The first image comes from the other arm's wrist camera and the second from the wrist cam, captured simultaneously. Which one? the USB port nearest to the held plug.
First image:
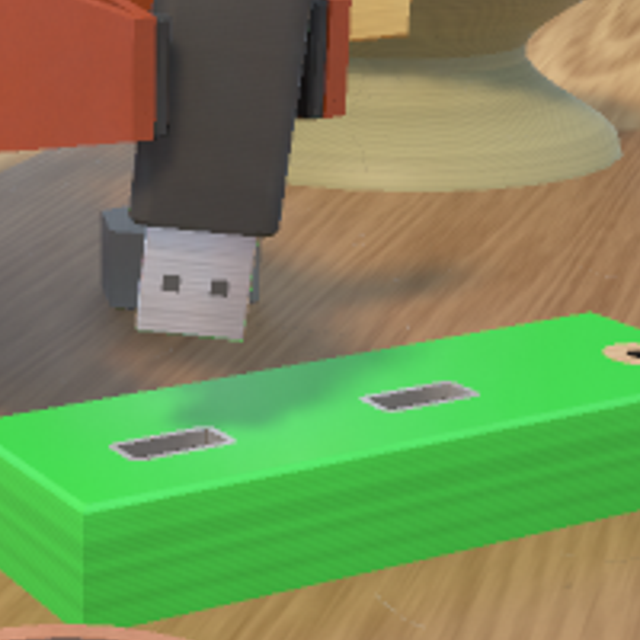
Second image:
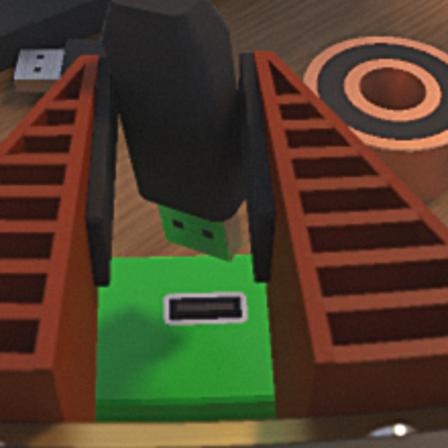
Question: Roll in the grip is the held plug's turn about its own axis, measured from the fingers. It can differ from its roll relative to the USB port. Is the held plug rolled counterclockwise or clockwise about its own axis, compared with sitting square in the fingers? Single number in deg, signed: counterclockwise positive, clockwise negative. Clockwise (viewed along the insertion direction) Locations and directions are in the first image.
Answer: -31

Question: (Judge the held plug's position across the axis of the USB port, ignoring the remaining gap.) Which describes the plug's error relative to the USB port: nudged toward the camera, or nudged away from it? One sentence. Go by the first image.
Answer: It's nudged toward the camera.

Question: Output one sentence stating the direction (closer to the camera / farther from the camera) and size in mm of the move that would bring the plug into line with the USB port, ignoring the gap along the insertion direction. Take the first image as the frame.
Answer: Move it 2 mm farther from the camera.

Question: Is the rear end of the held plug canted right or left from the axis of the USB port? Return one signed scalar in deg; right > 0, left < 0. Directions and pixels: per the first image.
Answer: 6

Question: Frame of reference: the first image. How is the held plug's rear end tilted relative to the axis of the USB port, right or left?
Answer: Right

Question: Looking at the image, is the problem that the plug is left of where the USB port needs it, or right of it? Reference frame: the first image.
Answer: It's right of it.

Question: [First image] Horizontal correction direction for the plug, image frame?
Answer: left

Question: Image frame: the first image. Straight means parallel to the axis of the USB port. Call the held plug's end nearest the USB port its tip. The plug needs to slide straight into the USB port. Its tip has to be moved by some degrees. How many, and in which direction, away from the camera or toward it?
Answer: 4 degrees, away from the camera.

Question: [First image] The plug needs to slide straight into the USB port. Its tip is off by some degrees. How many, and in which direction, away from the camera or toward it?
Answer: 4 degrees, toward the camera.

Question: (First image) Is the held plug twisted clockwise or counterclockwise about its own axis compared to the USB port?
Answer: Clockwise

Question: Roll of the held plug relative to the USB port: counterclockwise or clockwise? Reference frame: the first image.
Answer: Clockwise
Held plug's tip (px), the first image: [188, 331]
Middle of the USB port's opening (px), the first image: [172, 443]
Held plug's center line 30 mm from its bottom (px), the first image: [224, 57]
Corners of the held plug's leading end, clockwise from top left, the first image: [134, 321], [241, 333], [243, 342], [134, 330]
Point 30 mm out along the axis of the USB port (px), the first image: [177, 187]
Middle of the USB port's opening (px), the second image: [205, 308]
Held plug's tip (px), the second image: [204, 242]
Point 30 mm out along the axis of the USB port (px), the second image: [205, 185]
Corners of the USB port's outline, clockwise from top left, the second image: [168, 298], [240, 296], [242, 318], [169, 320]
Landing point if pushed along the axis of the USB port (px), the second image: [204, 295]
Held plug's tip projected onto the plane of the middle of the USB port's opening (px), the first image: [185, 450]
